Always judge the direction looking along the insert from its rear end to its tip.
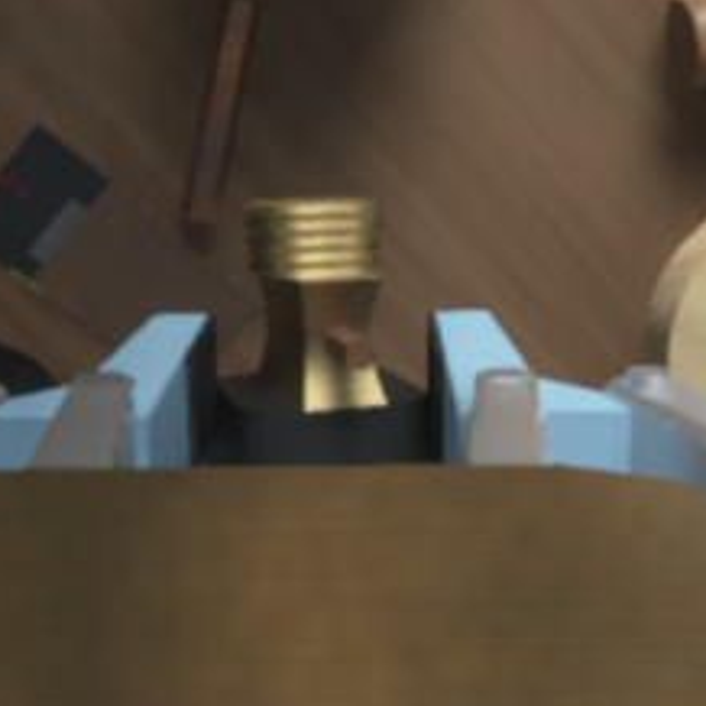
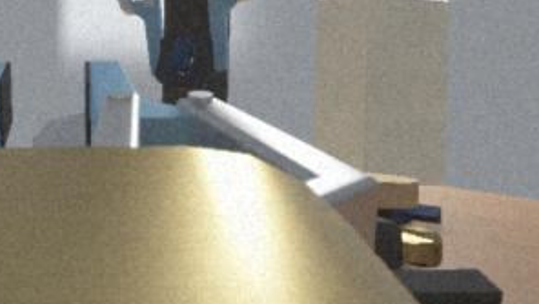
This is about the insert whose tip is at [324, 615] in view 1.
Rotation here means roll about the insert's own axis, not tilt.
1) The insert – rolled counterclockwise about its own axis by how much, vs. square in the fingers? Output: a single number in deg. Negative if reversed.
+16.8

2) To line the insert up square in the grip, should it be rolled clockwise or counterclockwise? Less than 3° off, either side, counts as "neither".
clockwise
